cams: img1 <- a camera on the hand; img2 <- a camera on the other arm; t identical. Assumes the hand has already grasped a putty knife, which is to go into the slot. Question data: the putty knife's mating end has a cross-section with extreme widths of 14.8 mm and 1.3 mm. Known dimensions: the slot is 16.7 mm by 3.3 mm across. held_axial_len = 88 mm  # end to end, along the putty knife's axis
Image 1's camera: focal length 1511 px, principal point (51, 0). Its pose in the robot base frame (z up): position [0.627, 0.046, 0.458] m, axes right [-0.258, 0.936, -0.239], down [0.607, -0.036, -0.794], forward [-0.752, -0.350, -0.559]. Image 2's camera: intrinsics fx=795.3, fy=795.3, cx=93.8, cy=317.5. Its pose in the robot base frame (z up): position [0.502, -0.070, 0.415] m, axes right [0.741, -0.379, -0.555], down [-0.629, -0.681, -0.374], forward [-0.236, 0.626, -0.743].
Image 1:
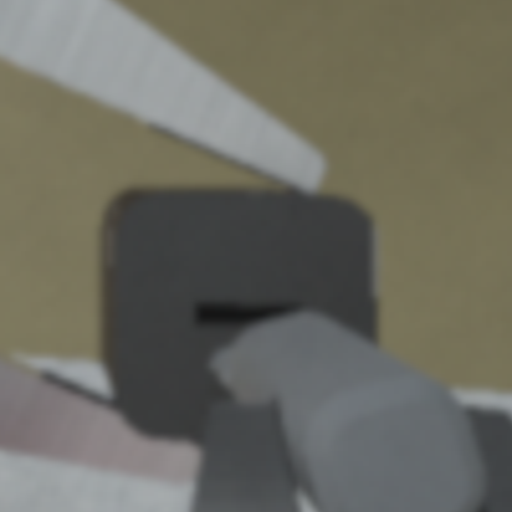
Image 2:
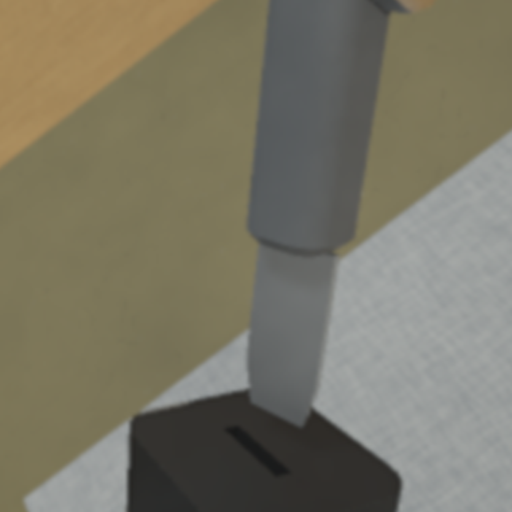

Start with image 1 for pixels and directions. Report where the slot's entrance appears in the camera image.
(248, 314)
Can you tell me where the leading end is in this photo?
(254, 342)
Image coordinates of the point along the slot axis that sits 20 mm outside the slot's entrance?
(269, 329)
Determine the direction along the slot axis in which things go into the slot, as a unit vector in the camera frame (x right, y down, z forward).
[-0.02, 0.10, 0.99]
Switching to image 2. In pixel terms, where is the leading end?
(276, 413)
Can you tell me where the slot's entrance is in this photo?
(256, 449)
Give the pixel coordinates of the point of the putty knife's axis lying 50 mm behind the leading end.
(313, 127)
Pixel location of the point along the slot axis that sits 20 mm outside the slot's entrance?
(267, 348)
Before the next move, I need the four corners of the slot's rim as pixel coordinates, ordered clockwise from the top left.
(223, 428), (238, 425), (292, 472), (276, 477)
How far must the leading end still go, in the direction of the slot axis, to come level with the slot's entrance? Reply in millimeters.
6.7 mm
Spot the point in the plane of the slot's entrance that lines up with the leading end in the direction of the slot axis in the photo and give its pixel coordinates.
(272, 446)
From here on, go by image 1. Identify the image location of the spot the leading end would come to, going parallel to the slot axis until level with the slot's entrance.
(247, 337)
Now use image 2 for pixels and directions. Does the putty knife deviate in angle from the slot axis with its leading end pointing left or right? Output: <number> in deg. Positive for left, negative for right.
0
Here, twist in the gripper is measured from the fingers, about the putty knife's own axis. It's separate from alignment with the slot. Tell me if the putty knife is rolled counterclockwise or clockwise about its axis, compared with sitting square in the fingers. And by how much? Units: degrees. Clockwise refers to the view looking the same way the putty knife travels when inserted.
Counterclockwise, 17°
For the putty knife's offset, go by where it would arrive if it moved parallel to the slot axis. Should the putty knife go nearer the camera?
Yes
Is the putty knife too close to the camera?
No.
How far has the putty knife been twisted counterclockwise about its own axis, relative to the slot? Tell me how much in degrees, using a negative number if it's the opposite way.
+17
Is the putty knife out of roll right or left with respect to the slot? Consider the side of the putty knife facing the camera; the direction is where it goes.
Right
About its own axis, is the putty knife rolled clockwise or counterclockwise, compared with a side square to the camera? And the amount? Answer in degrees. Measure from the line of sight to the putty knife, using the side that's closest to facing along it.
Clockwise, 35°
